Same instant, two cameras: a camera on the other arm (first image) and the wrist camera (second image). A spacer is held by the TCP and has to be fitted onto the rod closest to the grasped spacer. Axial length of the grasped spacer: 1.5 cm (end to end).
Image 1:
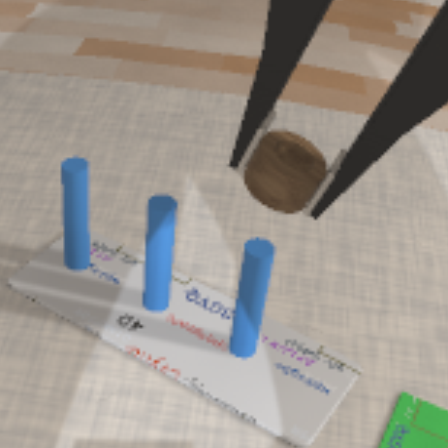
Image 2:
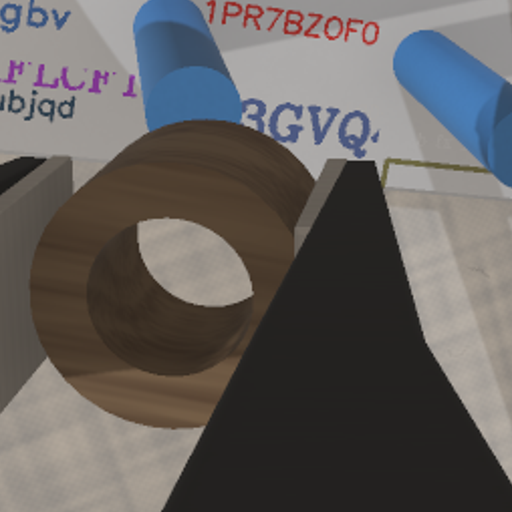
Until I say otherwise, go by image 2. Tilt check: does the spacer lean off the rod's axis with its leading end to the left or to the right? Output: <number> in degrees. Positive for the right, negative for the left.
17

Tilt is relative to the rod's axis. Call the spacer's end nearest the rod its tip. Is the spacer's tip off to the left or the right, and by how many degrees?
The right, 17°

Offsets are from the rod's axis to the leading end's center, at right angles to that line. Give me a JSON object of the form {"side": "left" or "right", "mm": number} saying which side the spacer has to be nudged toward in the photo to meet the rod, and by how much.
{"side": "right", "mm": 1.7}

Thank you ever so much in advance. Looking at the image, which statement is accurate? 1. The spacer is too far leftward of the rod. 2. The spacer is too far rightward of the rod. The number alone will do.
1

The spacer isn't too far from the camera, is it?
Yes, it is.

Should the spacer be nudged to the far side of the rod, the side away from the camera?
No

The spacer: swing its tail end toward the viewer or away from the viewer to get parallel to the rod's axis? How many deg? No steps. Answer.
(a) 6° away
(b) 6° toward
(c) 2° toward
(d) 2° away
a

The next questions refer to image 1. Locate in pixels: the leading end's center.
x=275, y=187

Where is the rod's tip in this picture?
x=259, y=247

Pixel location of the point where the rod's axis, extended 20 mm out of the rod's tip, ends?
x=268, y=198

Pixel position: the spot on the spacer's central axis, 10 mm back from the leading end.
x=288, y=165

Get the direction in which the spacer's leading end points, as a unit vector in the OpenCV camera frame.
[-0.29, 0.51, 0.81]

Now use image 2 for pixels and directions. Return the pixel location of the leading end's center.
x=210, y=237

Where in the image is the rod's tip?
x=194, y=112

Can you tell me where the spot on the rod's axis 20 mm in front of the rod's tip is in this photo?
x=210, y=167

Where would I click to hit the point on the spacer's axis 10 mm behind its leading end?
x=183, y=277

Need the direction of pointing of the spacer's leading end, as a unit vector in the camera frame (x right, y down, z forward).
[0.02, -0.17, 0.99]

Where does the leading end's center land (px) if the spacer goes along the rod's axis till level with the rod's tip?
x=193, y=171

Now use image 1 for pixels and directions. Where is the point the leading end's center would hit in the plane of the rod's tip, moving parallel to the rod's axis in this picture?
x=267, y=236

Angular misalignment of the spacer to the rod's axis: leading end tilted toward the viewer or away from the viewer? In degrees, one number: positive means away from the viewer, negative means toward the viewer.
6

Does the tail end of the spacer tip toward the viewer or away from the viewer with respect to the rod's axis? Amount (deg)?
6° toward

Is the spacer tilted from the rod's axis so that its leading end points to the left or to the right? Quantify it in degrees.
17° left
